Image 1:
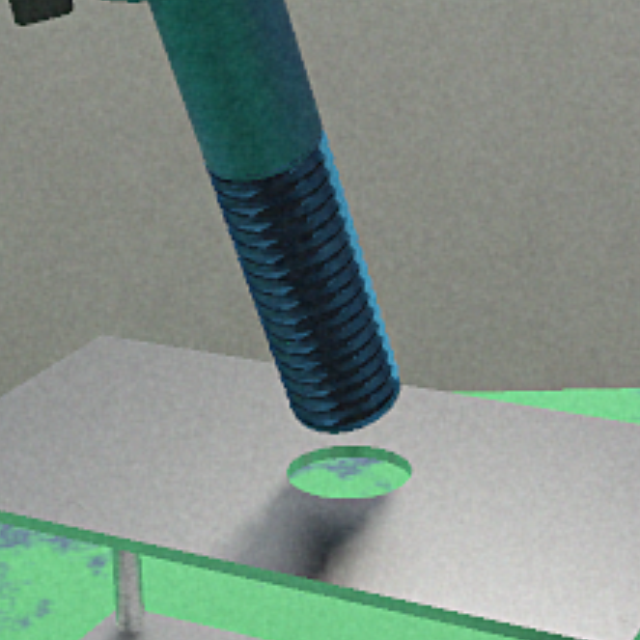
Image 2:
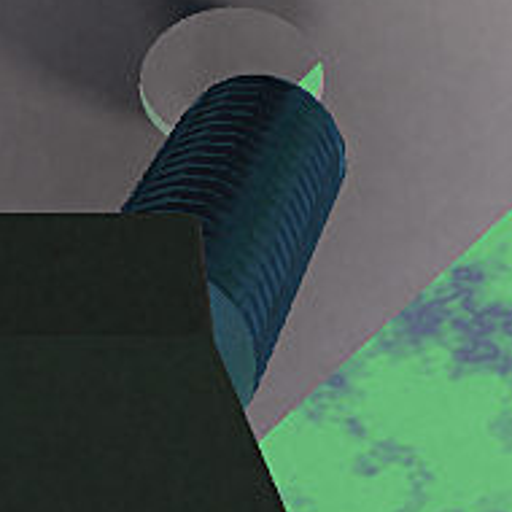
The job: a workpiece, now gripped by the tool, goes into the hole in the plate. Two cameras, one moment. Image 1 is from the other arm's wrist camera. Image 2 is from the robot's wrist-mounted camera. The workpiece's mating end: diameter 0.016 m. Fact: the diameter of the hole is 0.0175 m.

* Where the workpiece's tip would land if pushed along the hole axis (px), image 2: (255, 86)
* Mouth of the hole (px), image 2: (231, 83)
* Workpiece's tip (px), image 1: (347, 397)
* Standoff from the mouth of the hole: 10.1 mm
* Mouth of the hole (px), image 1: (349, 471)
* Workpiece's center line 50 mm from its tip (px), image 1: (248, 97)
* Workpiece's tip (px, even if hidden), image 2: (261, 151)
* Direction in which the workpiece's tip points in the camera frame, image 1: [0.28, 0.75, 0.61]
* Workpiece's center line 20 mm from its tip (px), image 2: (217, 236)
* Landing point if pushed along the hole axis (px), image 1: (348, 463)
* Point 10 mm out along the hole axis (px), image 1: (348, 405)

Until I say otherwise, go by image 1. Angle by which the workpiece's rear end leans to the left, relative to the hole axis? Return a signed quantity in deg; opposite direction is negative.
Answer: 13

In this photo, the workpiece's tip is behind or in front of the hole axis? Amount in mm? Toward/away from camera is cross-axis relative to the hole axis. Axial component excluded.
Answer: Behind, 2.4 mm

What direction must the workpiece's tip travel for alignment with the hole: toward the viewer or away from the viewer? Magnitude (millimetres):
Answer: Toward, 2.4 mm
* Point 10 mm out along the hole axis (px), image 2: (235, 147)
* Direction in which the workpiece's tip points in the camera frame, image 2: [0.27, -0.26, 0.93]

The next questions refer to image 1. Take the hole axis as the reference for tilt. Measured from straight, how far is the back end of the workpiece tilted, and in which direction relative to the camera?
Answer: 17°, toward the camera

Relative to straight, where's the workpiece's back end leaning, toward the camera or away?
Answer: It's leaning toward the camera.
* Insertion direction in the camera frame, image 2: [0.02, -0.53, 0.85]

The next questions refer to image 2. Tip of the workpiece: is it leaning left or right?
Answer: Right.

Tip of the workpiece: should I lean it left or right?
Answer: Left.
